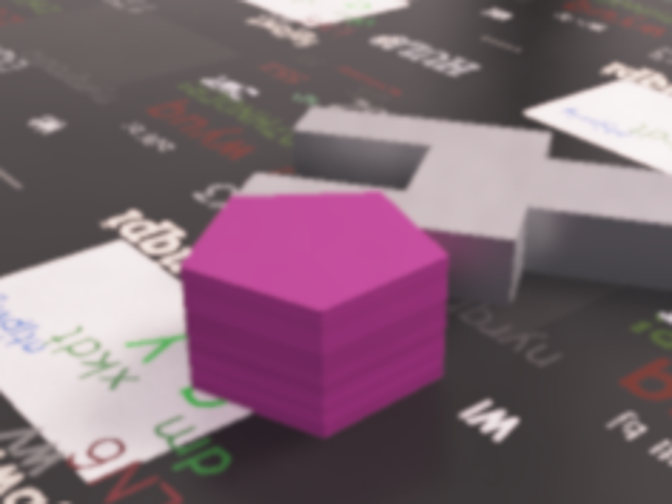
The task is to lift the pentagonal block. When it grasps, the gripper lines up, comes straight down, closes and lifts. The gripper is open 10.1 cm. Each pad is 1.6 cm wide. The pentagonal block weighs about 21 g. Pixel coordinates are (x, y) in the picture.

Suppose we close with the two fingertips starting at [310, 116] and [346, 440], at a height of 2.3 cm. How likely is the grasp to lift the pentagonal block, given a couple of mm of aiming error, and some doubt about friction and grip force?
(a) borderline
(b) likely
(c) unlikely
a
